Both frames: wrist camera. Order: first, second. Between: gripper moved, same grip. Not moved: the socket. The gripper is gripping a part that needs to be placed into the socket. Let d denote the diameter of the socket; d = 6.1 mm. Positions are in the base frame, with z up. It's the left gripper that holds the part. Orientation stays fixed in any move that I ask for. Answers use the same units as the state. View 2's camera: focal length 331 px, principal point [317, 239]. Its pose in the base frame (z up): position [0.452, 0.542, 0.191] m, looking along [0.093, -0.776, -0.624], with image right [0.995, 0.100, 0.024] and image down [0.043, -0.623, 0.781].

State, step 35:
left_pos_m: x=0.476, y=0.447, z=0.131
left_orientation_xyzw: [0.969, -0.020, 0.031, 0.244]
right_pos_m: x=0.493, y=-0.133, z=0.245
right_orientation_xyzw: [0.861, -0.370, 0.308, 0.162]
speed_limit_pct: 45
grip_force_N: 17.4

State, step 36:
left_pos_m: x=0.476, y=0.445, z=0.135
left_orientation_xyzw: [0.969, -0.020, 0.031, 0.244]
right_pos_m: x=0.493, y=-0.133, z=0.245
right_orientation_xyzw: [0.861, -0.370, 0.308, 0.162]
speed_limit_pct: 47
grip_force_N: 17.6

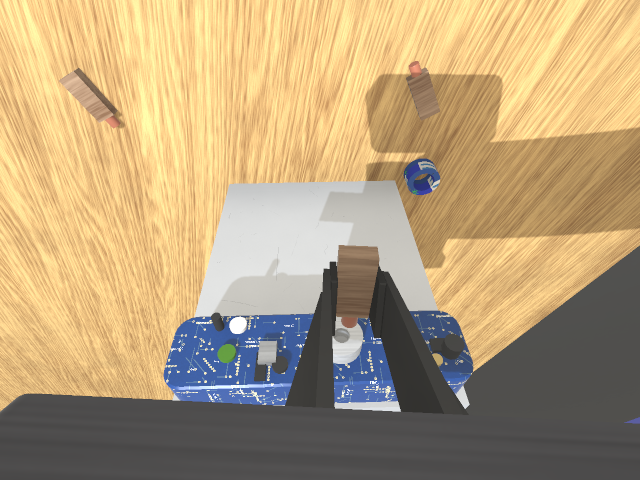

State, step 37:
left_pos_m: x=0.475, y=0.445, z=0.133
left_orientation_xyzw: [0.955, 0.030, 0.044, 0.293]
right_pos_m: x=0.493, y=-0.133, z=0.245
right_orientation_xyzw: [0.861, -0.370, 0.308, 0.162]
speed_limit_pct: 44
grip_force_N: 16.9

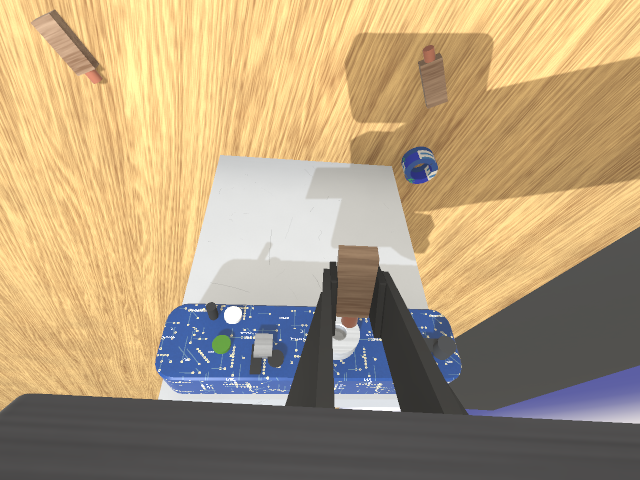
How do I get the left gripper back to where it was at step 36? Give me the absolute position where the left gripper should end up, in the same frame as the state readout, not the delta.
x=0.476, y=0.445, z=0.135
